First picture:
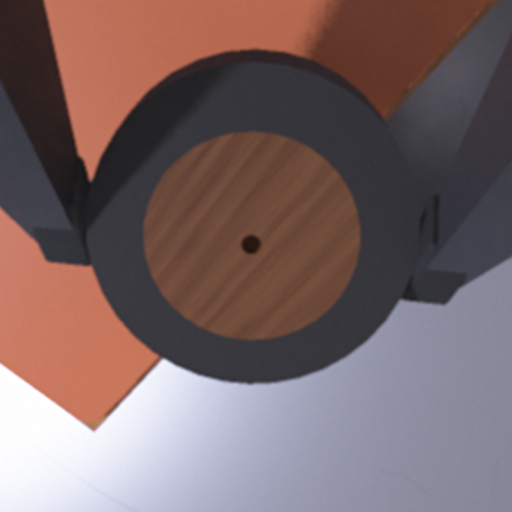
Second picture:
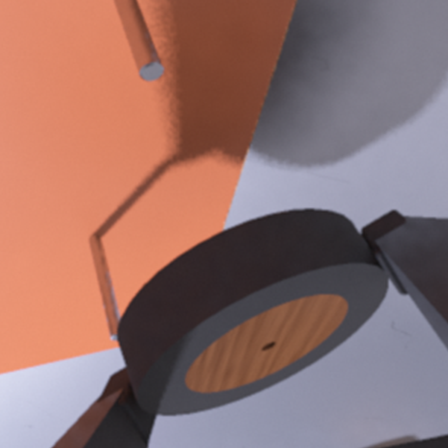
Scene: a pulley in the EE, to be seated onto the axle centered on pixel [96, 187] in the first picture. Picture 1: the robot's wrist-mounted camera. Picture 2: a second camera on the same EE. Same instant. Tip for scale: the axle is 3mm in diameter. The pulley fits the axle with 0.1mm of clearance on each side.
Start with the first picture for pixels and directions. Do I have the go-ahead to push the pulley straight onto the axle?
No. Tilt the pulley's tail end 5° left and 2° toward the top of the picture, pivoting on its leading end. Shift the pulley 28.2 mm left and 3.4 mm toward the top of the picture. Then guide it straight on.
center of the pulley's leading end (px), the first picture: [252, 216]
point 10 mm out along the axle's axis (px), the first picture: [79, 203]
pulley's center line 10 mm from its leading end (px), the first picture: [251, 237]
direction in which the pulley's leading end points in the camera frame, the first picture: [0.04, -0.57, 0.82]
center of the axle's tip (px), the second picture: [117, 337]
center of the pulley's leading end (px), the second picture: [241, 289]
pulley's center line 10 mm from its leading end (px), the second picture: [262, 332]
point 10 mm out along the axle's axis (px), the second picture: [128, 383]
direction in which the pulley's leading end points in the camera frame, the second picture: [-0.41, -0.73, 0.55]
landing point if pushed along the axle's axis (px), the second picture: [237, 278]
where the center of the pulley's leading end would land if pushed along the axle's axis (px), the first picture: [254, 211]
